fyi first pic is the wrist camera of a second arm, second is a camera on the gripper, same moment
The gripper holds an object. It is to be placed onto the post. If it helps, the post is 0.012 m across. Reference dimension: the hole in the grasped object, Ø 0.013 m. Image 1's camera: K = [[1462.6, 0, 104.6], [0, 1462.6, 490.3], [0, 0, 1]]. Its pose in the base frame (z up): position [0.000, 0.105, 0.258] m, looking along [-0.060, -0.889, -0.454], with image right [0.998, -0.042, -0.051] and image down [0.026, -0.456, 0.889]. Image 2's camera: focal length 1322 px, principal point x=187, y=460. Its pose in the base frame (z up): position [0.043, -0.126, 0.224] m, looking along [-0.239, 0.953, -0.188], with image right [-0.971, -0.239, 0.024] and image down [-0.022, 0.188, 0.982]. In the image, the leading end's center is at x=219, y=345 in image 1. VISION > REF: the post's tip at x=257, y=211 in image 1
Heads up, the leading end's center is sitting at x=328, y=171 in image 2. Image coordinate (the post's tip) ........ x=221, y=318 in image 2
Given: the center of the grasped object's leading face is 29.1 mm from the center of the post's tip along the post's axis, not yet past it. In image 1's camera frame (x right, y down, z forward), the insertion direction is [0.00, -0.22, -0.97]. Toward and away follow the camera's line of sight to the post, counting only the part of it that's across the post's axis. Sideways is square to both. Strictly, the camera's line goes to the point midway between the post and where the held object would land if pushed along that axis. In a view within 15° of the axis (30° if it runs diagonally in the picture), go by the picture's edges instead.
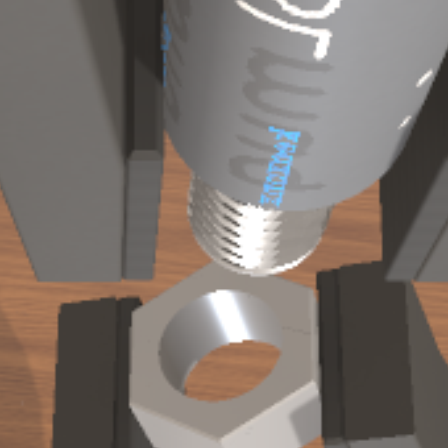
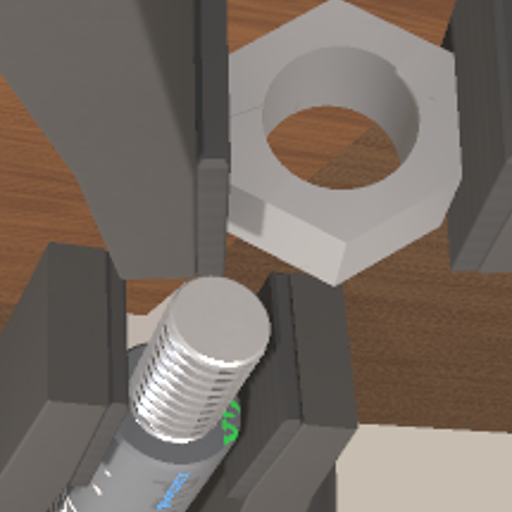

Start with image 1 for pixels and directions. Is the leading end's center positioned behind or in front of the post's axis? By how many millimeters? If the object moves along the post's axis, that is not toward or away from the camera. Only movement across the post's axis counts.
2.0 mm in front
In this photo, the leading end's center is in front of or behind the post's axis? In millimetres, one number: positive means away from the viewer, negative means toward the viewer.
-2.0
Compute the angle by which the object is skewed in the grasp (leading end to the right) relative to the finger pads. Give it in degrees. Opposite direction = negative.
0
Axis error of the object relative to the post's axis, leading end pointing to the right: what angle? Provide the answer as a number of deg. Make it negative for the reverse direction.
-19
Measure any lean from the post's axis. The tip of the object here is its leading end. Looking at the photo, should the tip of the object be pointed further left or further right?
It should be pointed further right.
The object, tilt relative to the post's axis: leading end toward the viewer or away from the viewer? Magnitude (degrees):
8° away
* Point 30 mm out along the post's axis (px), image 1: x=227, y=330
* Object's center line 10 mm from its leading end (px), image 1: x=240, y=391
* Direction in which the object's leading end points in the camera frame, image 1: [-0.29, -0.41, -0.86]
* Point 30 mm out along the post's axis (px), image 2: x=321, y=147
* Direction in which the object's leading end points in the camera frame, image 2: [0.01, 0.23, 0.97]
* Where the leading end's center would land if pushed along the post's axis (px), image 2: x=230, y=334
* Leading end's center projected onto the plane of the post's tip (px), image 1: x=246, y=232
